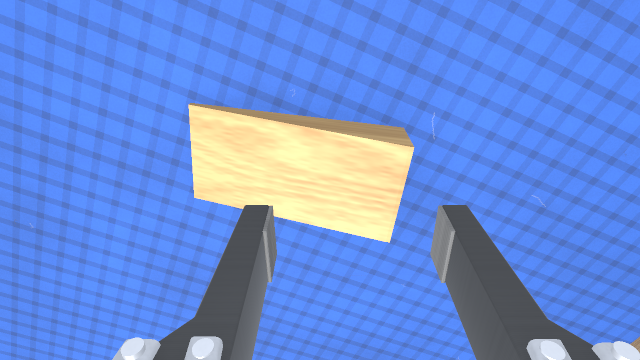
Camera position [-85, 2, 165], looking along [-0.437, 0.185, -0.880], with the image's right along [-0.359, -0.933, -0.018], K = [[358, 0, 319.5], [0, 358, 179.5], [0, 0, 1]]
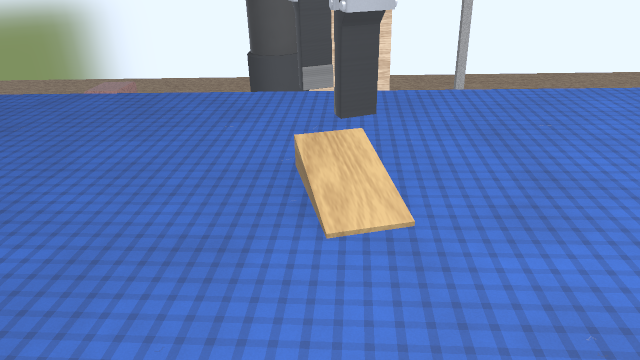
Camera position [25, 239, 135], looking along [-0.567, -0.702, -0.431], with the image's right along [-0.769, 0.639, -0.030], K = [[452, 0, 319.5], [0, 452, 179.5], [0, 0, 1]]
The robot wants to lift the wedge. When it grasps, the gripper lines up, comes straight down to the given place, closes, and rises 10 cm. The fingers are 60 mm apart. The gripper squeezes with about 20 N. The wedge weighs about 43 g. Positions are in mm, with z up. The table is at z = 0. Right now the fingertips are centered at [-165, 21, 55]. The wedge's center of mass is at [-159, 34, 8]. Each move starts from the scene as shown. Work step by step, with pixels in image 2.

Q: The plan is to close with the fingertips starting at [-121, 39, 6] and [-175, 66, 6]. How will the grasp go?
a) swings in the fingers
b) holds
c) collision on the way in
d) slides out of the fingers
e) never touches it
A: Open fingertips: [301, 194] and [393, 182]
Their height above the table: 6 mm
Way in: clear.
The fingers overlap it by 8 mm from their tips.
Width at the pads: 50 mm
Once gripped, the pads press on it head-on.
Weight: about 43 g
Center of mass: [341, 171], 21 mm horizontally from the middle of where it's gripped
The pads can hold that.
Answer: b

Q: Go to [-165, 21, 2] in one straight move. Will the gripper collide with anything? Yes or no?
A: Path of the gripper's tip: [333, 99] to [335, 172]
Height above the table: 55 mm to 2 mm
After 41 mm, a finger hits the wedge at [367, 171].
Answer: Yes
